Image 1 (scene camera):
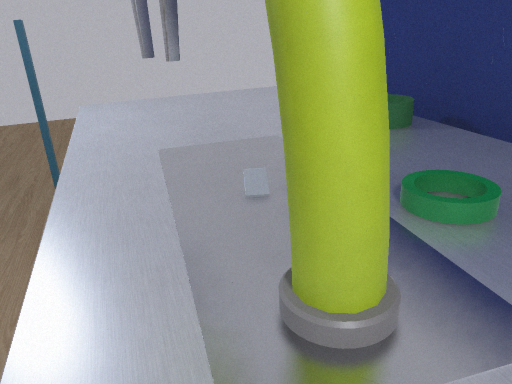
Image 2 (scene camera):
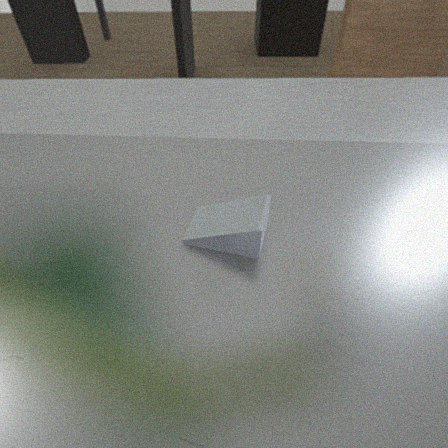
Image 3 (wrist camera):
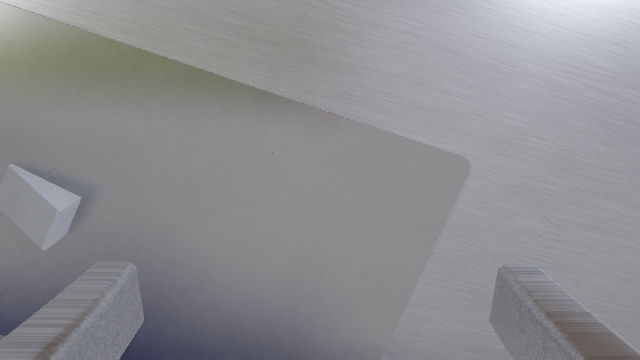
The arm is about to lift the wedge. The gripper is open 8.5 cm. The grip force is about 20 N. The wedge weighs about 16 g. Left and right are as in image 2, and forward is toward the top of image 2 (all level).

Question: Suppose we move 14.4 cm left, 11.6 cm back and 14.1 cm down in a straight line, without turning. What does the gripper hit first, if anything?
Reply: Nothing
